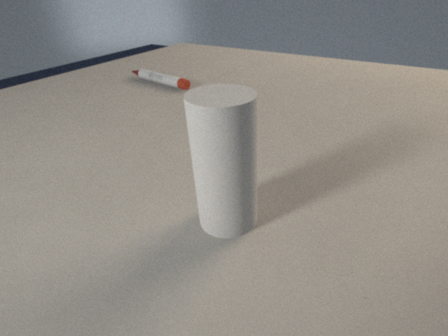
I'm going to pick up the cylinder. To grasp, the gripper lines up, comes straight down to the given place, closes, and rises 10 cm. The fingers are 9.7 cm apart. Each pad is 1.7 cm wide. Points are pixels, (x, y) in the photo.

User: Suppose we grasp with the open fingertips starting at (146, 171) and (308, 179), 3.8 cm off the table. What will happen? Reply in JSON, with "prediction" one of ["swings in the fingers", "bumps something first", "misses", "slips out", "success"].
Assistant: {"prediction": "success"}
